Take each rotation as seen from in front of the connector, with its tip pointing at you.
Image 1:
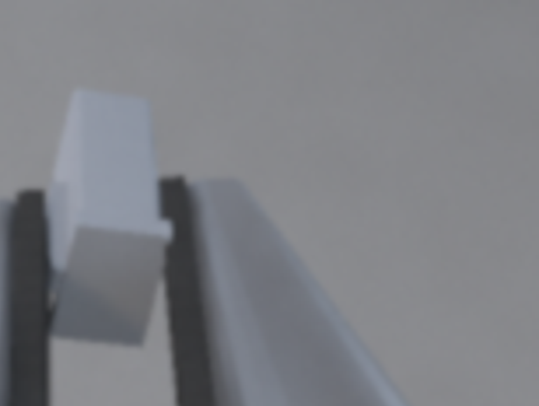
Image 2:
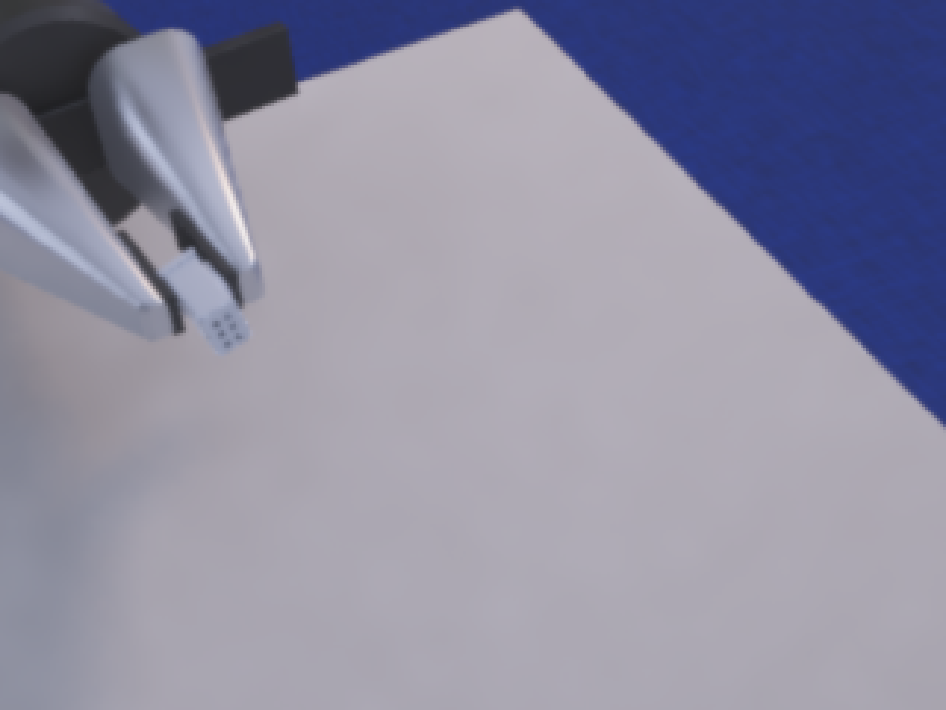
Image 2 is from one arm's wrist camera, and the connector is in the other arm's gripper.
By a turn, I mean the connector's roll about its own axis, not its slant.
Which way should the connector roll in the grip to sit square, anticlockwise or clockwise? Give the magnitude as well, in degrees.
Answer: 15° clockwise
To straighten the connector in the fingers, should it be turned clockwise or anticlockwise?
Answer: Clockwise
